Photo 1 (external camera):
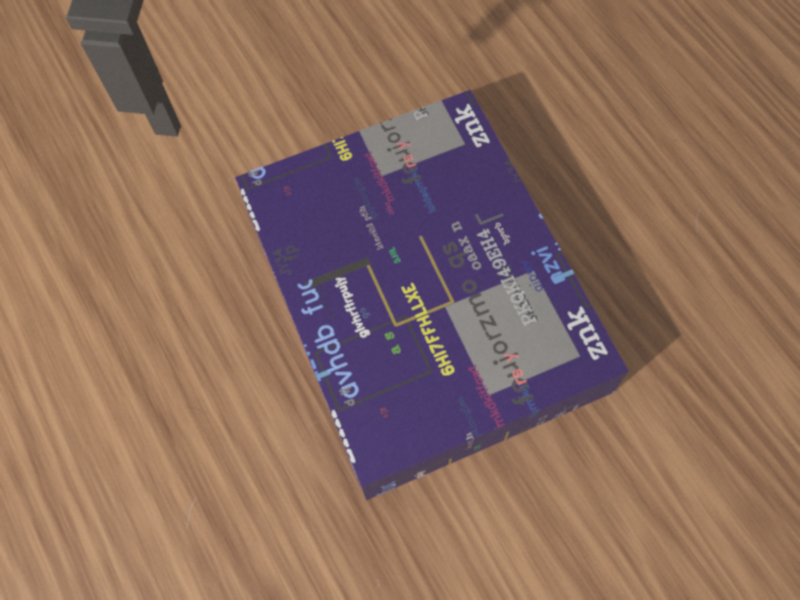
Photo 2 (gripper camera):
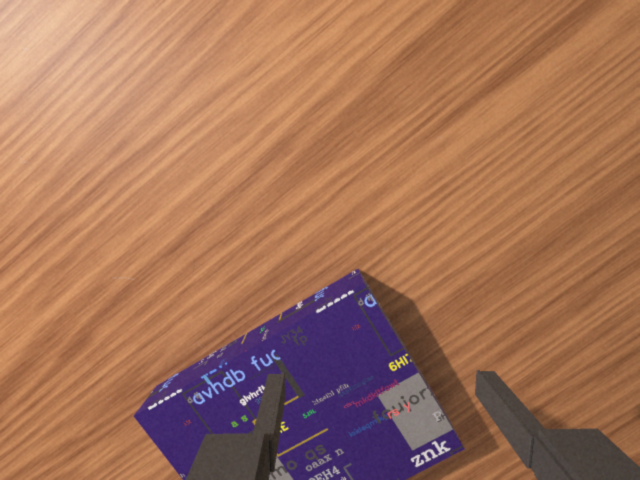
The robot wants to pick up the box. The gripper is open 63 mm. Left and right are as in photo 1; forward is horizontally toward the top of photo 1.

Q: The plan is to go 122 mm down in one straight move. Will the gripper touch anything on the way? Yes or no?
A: No
